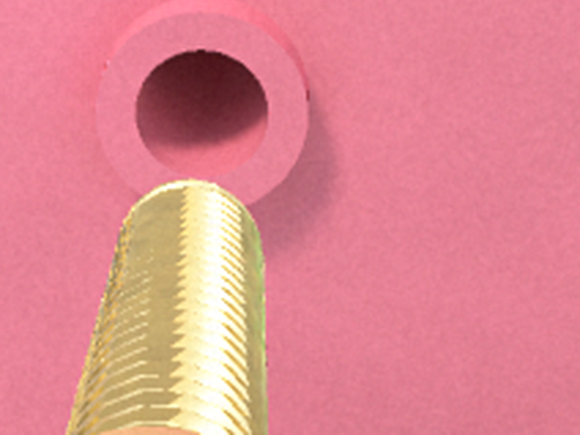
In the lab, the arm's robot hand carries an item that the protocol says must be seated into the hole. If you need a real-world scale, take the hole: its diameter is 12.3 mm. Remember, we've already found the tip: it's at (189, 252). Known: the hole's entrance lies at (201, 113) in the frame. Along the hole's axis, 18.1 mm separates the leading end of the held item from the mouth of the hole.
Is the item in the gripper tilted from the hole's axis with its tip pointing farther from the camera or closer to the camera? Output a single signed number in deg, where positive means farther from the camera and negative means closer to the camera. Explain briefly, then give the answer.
If it were straight, the item would be seen about 30° from end-on
It's seen about 19° from end-on
Its tail end leans 30 - 19 = 11° closer to the camera, so its tip points farther from the camera
=> 11

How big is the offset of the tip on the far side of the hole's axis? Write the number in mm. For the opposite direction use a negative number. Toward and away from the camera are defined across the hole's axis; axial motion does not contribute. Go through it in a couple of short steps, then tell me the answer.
Tip at (189, 252), hole at (201, 113)
Gap along the axis ≈ 18.1 mm
Pushed straight in, it lands at (204, 145)
Its miss has a component of 30.7 px farther from the camera
Scale that way ≈ 10.33 px/mm
Offset = 30.7 / 10.33 = 3.0 mm
=> 3.0

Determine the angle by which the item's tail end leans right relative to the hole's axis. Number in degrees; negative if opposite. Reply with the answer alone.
1

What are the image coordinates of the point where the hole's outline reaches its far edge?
(192, 176)

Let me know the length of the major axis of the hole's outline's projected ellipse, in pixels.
134

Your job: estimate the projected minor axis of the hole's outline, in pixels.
126

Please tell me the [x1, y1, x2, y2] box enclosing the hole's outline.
[135, 49, 268, 177]

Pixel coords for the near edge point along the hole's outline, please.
(211, 50)

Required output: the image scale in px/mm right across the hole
10.9

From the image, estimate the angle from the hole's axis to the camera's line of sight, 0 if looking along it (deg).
26

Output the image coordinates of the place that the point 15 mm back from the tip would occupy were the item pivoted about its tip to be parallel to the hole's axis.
(172, 369)
